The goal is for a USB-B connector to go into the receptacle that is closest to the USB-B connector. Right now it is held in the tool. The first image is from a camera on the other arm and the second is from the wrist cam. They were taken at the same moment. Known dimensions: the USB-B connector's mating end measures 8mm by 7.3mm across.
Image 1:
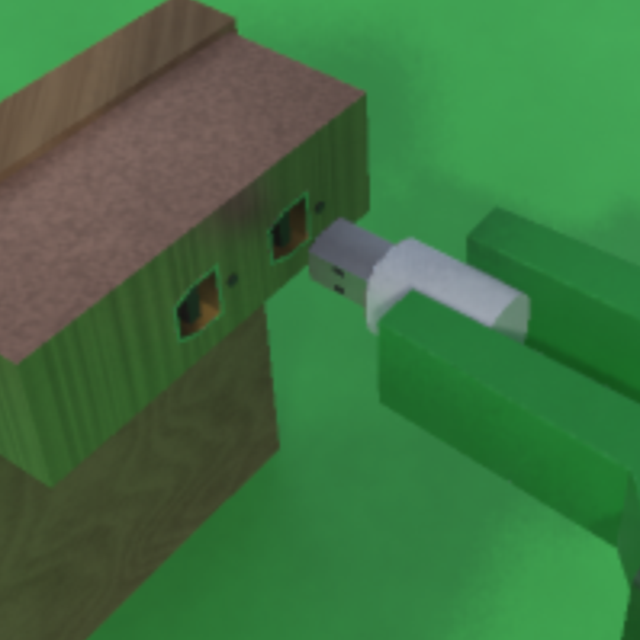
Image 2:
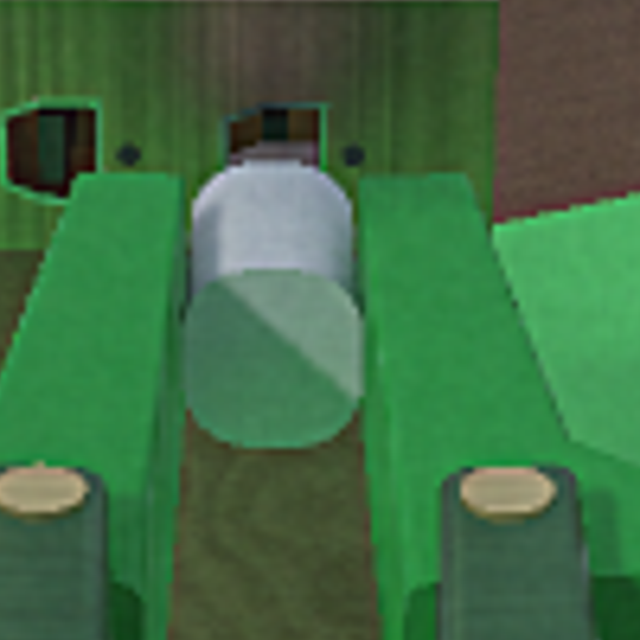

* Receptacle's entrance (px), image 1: (289, 231)
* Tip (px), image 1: (323, 250)
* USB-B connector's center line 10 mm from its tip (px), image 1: (378, 278)
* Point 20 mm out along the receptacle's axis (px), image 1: (398, 286)
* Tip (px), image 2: (272, 185)
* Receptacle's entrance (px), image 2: (274, 155)
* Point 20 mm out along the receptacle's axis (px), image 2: (274, 250)
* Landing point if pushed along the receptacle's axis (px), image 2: (272, 156)
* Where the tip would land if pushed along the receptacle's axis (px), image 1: (288, 232)
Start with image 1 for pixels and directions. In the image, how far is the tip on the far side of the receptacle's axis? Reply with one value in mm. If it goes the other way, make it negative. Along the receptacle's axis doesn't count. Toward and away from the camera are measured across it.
0.0
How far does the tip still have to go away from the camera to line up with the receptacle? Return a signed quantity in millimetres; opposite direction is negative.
0.0
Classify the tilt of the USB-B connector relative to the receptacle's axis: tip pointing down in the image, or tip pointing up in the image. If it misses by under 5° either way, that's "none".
none
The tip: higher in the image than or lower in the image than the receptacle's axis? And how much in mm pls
Lower, 0.2 mm
